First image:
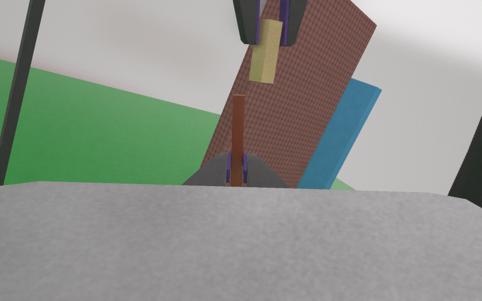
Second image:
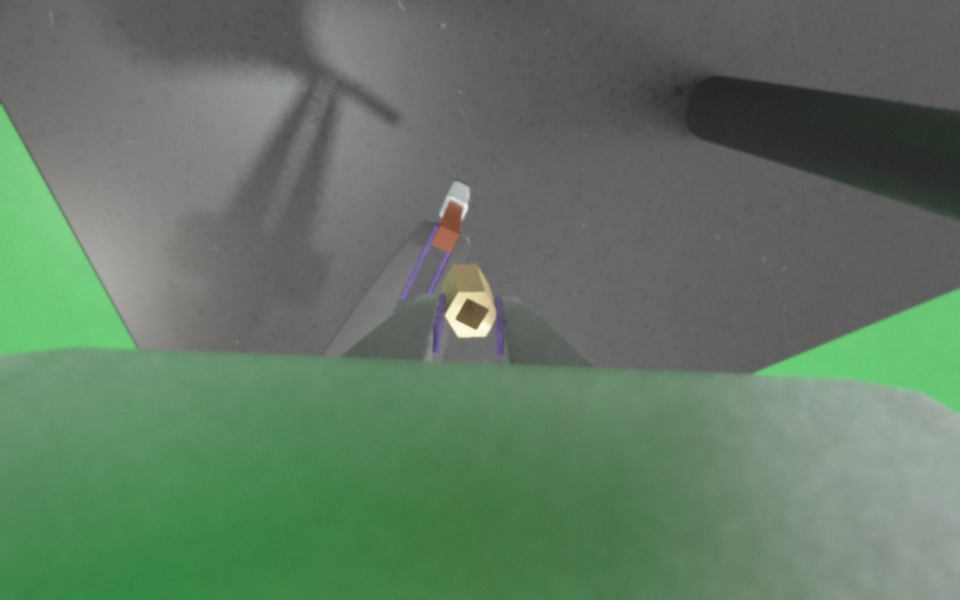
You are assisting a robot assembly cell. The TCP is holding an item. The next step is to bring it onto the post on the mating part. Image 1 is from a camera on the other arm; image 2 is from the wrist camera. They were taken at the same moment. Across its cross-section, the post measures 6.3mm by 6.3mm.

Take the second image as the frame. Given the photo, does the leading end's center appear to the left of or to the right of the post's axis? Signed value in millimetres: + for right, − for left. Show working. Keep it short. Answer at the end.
Leading end at (464, 283), post at (445, 239)
Gap along the axis ≈ 7.3 mm
Pushed straight on, it lands at (465, 277)
Its miss has a component of 19.3 px right
Scale that way ≈ 3.27 px/mm
Offset = 19.3 / 3.27 = 5.9 mm
Final answer: 5.9

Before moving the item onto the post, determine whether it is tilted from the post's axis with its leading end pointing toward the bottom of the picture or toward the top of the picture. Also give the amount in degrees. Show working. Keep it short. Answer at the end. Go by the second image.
Leading end at (464, 283)
20 mm back along its center line: (469, 304)
If it were straight, that would be at (463, 301)
The difference has a component of 3.2 px toward the bottom of the picture
At about 3.6 px/mm, that's 3.2 / 3.6 = 0.9 mm
Its back end leans asin(0.9 / 20) = 3° that way, so its leading end points toward the top of the picture
Final answer: up, 3°

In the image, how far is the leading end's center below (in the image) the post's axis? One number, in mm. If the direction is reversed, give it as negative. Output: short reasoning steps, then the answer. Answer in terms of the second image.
Leading end at (464, 283), post at (445, 239)
Gap along the axis ≈ 7.3 mm
Pushed straight on, it lands at (465, 277)
Its miss has a component of 38.1 px toward the bottom of the picture
Scale that way ≈ 3.21 px/mm
Offset = 38.1 / 3.21 = 11.9 mm
Final answer: 11.9

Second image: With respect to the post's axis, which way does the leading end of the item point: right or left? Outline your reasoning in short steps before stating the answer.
Leading end at (464, 283)
20 mm back along its center line: (469, 304)
If it were straight, that would be at (463, 301)
The difference has a component of 6.3 px right
At about 3.75 px/mm, that's 6.3 / 3.75 = 1.7 mm
Its back end leans asin(1.7 / 20) = 5° that way, so its leading end points left
Final answer: left

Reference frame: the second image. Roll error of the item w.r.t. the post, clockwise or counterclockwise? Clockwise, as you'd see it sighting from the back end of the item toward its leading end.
clockwise

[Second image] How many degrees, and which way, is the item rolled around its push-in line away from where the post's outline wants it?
4° clockwise.

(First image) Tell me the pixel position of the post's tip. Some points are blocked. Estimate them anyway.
(239, 95)

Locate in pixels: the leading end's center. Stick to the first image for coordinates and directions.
(261, 82)

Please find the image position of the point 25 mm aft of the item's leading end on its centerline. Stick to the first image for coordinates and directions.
(268, 28)

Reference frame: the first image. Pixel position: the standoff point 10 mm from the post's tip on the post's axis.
(239, 75)

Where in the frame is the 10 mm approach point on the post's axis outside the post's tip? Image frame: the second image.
(443, 245)

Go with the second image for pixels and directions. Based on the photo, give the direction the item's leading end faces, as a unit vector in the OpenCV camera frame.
[-0.09, -0.31, 0.95]

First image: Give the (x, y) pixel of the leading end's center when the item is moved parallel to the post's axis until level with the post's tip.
(260, 97)

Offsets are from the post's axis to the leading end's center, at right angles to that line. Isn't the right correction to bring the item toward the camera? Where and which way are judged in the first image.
No

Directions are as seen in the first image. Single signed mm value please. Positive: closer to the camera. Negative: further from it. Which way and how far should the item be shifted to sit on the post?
-7.8
